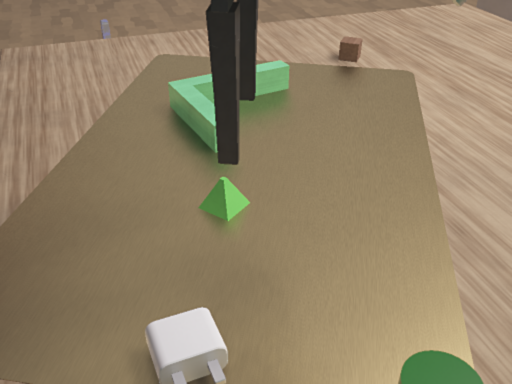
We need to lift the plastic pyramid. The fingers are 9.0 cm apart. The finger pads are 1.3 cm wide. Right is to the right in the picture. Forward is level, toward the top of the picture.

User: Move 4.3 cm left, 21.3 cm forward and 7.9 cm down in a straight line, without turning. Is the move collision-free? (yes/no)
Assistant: no
